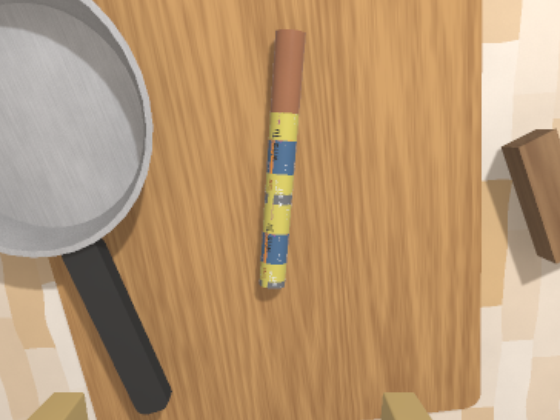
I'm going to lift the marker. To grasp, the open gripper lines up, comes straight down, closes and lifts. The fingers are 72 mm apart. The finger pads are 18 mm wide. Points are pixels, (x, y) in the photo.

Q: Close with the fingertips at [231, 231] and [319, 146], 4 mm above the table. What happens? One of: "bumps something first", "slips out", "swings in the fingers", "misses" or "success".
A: success
